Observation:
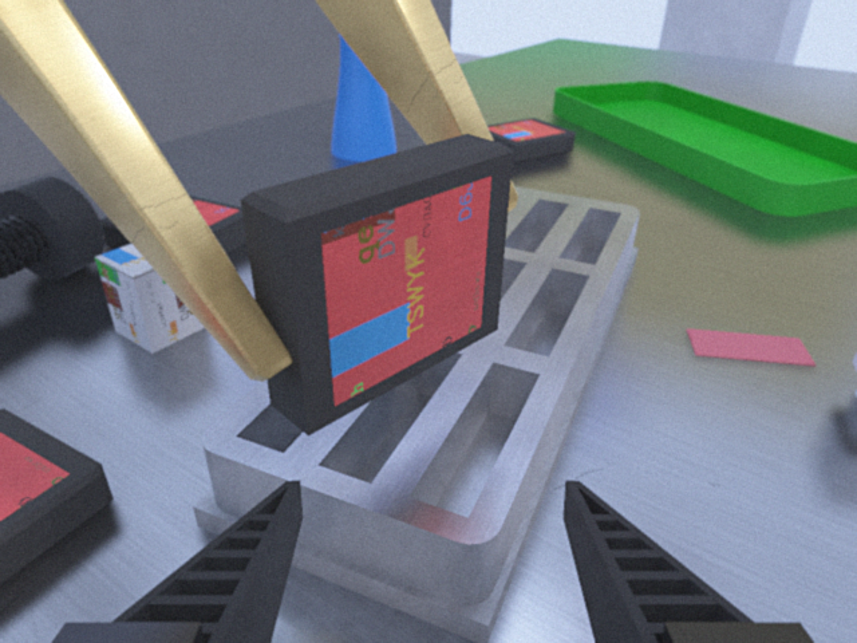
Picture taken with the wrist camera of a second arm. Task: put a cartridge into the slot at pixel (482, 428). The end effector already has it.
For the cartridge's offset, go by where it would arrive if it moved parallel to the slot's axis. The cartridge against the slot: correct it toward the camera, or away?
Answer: away
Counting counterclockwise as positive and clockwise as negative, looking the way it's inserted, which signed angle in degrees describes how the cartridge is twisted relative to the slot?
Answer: -21.7°
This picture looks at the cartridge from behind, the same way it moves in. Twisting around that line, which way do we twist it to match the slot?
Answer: Counterclockwise.
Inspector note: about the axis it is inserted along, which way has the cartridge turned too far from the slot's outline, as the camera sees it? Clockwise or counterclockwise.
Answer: clockwise
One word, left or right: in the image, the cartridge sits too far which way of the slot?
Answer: left
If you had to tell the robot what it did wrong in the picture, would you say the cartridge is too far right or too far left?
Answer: I'd say it's too far left.
